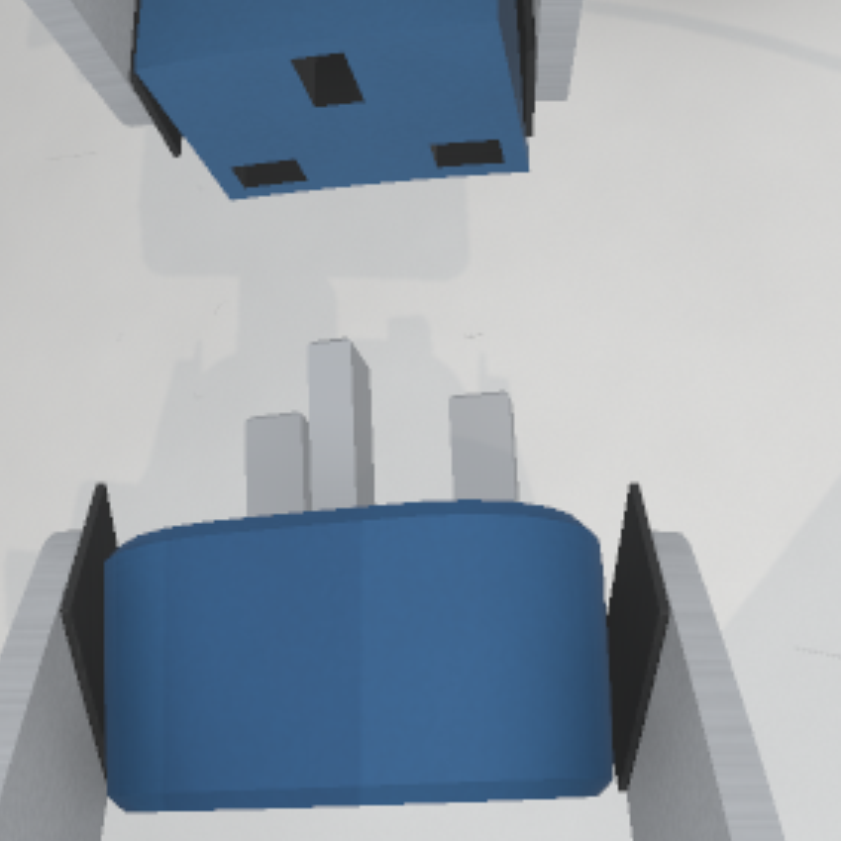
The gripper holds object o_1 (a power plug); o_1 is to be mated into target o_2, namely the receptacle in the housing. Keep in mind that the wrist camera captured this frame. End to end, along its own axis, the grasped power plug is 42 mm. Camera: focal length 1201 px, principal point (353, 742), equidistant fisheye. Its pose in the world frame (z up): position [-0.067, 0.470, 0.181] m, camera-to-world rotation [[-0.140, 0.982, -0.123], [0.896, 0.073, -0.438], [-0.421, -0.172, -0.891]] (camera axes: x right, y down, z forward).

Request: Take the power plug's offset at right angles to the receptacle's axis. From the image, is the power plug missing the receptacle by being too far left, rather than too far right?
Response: No

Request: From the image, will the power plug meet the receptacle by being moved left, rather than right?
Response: Yes

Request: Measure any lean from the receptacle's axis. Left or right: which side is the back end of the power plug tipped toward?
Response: Right

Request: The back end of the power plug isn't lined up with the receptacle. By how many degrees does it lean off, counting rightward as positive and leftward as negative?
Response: +2°

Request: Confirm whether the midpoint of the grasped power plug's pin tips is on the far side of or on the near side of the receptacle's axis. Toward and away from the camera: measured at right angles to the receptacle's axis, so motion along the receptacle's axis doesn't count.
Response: Far side

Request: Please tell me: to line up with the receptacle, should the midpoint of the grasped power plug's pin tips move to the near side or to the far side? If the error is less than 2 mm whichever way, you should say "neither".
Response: Near side

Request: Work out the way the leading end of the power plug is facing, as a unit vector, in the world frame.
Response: [-0.98, -0.12, 0.14]

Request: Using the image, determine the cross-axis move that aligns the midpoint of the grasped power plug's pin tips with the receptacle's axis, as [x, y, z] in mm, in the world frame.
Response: [0.6, 1.2, 5.3]

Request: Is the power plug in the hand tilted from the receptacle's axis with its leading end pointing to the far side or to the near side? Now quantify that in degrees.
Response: 1° to the far side

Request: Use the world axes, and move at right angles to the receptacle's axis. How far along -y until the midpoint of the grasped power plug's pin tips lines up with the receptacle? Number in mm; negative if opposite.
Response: -1.2

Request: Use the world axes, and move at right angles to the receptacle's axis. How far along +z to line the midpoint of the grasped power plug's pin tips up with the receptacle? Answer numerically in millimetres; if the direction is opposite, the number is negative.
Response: +5.3

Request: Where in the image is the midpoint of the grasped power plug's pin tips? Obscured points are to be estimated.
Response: (357, 378)

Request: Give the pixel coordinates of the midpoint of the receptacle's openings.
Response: (346, 119)

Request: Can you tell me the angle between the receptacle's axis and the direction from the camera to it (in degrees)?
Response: 58

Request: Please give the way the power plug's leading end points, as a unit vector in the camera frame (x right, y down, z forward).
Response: [-0.03, -1.00, 0.05]

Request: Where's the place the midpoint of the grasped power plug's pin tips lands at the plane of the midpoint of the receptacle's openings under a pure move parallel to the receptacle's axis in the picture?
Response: (358, 144)

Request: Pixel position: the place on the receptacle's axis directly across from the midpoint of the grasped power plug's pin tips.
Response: (344, 360)
